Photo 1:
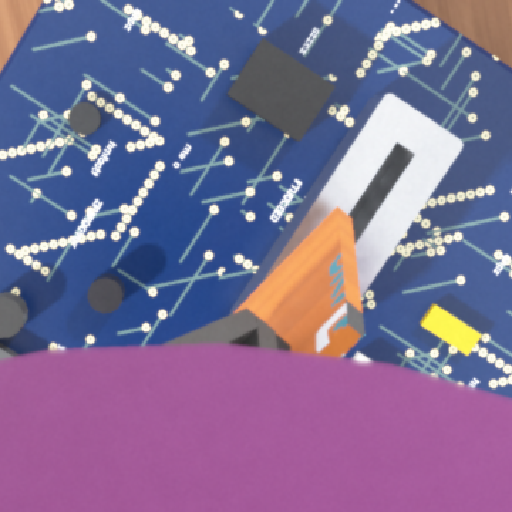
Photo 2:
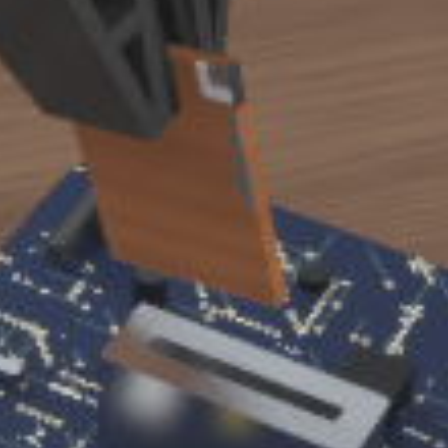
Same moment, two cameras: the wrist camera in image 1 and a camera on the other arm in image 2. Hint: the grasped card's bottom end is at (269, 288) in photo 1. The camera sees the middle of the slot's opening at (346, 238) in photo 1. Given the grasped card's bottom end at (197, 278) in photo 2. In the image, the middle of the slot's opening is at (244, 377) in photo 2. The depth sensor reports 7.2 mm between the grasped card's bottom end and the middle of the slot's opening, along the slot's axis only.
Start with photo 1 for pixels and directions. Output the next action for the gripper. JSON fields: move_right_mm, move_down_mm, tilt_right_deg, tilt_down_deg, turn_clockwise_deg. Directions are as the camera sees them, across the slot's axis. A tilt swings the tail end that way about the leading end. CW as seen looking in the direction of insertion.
{"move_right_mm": 9.1, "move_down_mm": -5.0, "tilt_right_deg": 4, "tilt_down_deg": -15, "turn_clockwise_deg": -9}
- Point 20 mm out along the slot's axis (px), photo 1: (366, 254)
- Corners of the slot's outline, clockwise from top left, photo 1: (397, 141), (415, 154), (296, 332), (278, 320)
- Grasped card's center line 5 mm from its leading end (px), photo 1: (268, 305)
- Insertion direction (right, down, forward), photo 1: [0.02, -0.20, 0.98]
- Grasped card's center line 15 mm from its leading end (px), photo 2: (171, 173)
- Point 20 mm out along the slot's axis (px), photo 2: (259, 243)
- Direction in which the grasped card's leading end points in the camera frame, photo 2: [0.25, 0.61, 0.75]
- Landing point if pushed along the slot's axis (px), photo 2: (193, 325)
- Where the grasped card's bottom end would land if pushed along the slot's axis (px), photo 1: (266, 281)
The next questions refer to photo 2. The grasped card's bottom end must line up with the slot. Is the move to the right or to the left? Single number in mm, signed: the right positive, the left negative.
7
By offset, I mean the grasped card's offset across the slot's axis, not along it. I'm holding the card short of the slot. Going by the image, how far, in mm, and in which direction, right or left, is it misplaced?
7 mm, left
